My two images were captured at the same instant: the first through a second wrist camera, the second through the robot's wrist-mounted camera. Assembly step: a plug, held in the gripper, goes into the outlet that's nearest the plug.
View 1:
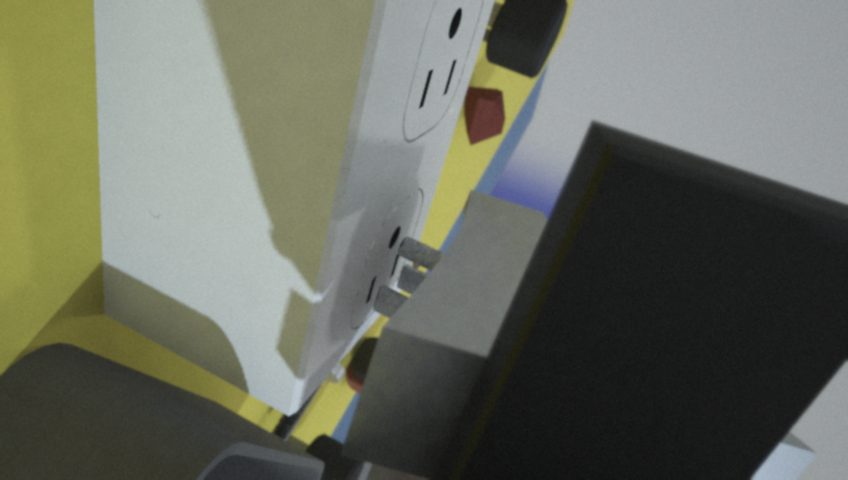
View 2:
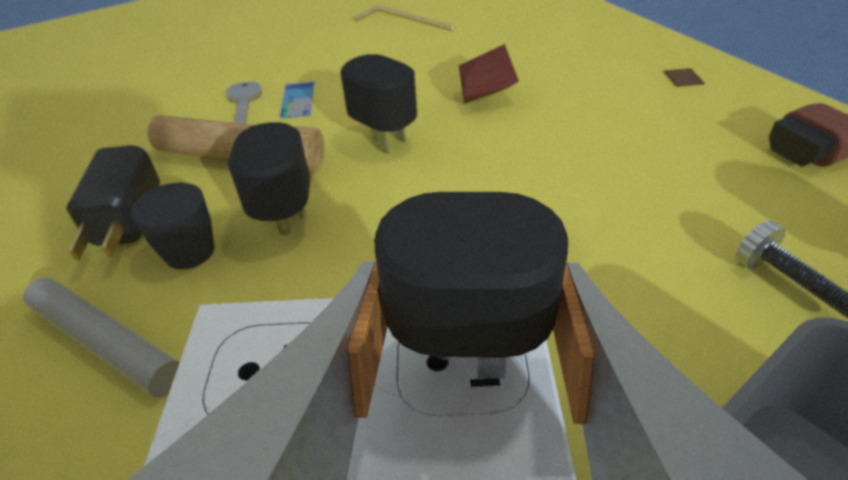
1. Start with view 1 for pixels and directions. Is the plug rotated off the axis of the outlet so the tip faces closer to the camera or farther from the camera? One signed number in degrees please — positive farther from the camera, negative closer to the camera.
1.0
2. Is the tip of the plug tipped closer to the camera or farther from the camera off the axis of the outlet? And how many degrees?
1.0 degrees farther
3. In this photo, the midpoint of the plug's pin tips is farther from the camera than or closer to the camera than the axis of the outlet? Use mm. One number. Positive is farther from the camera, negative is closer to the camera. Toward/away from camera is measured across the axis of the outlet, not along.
1.9
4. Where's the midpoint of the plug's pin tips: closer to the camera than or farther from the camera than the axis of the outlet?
Farther
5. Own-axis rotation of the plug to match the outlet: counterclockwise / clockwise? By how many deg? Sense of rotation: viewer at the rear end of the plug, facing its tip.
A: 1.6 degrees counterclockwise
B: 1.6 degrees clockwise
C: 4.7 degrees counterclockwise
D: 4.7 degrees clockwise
C
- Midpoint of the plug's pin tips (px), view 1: [395, 267]
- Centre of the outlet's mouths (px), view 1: [388, 259]
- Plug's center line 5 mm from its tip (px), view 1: [414, 276]
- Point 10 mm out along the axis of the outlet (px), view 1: [428, 277]
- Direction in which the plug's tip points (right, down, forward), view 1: [-0.89, -0.42, 0.21]
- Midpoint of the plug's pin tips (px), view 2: [469, 353]
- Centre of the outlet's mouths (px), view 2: [461, 360]
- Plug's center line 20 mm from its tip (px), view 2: [469, 300]
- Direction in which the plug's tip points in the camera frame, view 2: [0.04, 0.71, 0.70]
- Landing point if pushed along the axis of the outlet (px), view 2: [469, 357]
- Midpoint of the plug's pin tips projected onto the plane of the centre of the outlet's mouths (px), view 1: [388, 264]
